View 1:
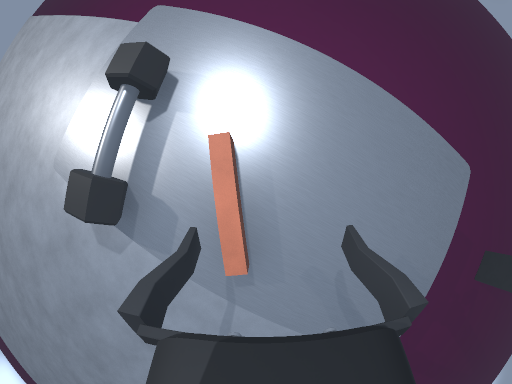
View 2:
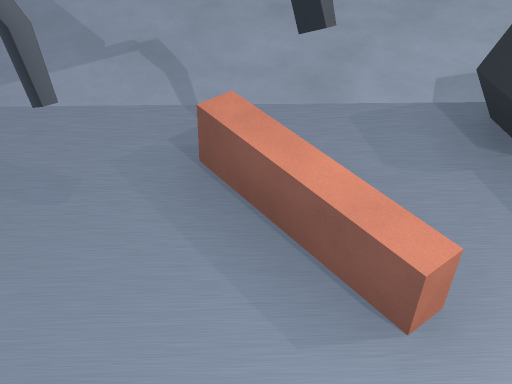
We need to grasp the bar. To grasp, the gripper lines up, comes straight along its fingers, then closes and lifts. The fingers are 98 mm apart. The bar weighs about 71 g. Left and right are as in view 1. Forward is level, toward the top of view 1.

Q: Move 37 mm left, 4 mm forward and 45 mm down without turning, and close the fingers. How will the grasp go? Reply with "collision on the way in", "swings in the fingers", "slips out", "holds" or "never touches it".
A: holds

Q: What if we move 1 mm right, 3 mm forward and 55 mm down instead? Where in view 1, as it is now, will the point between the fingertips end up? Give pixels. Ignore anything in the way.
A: (270, 224)

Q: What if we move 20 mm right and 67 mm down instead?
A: (289, 226)

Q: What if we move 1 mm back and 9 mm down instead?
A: (272, 239)

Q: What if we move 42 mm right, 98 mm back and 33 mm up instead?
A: (333, 380)

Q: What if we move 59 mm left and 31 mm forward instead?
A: (184, 191)

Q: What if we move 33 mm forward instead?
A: (272, 188)

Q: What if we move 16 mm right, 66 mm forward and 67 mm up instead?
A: (321, 92)

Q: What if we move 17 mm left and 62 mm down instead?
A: (251, 227)
